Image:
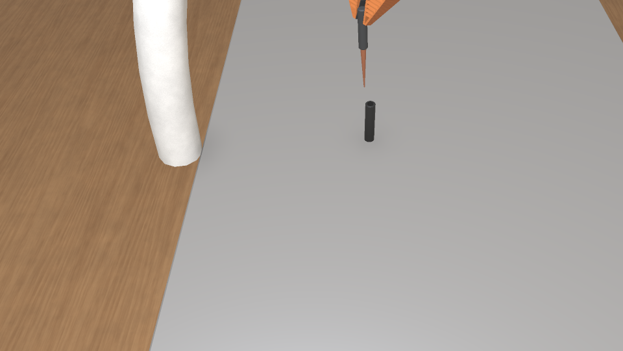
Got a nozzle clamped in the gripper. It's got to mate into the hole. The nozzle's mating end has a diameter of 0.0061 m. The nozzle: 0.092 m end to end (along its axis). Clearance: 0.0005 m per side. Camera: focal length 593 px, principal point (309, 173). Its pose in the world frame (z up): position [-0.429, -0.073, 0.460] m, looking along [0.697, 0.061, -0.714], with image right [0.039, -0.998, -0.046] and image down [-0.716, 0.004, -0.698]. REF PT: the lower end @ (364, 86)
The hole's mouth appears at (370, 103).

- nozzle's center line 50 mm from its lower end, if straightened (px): (365, 47)
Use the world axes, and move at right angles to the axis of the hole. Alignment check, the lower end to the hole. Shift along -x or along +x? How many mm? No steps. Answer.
-x, 6 mm
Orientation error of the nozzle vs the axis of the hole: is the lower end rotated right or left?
right
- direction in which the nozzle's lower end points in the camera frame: [0.09, 0.72, 0.69]
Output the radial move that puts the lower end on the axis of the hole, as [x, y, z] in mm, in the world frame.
[-6.3, -6.8, 0.0]
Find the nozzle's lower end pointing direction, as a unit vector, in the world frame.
[-0.03, -0.04, -1.00]
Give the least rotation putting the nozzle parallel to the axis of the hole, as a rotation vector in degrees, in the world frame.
[2, -2, 0]
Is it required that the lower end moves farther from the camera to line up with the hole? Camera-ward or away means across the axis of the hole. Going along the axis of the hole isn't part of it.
no
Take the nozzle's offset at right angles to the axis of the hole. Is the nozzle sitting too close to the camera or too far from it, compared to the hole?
Too far
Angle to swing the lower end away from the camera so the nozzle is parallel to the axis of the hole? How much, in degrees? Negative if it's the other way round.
+2
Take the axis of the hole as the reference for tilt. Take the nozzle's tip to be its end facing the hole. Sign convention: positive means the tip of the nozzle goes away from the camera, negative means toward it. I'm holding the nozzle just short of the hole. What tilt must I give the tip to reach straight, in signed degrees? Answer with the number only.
2
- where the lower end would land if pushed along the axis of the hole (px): (363, 100)
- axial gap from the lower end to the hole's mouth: 18 mm
